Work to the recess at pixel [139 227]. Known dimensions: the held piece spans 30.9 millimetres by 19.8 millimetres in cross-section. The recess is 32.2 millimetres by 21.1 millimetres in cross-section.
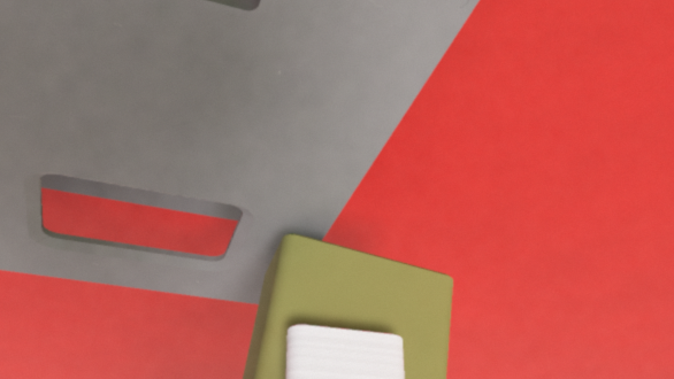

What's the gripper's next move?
Tilt the held piece's tail end 8 deg to the right, pivoting on its leading end. Roll it 3 deg clockwise, as seen from its tail end. Move the held piece 38.4 mm to the left and 4.3 mm nearer to the camera. Then guide it straight in.
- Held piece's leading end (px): [356, 275]
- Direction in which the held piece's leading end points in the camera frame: [0.14, -0.87, 0.47]
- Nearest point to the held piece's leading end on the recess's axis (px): [136, 250]
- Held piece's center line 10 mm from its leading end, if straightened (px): [357, 326]
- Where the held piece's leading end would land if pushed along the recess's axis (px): [355, 253]
